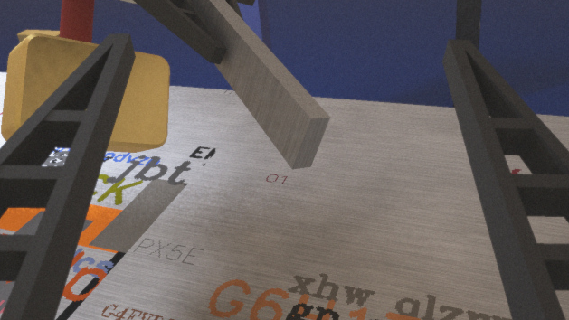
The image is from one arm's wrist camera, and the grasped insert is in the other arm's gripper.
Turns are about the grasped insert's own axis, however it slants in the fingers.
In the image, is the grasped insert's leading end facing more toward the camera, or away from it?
Toward
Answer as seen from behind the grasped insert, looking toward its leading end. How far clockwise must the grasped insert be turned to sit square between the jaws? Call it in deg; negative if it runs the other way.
-10
